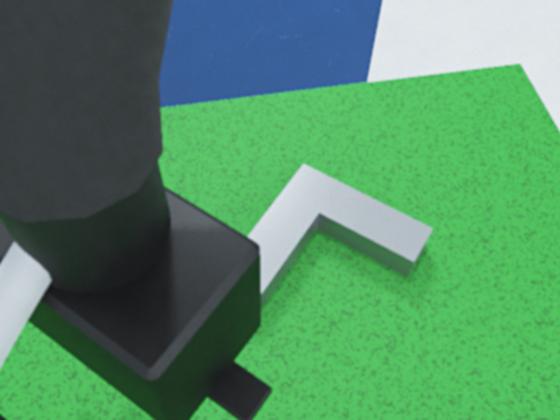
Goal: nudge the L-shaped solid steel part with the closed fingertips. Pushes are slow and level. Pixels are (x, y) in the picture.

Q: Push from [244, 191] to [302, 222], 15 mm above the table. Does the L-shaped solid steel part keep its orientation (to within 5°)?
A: Yes
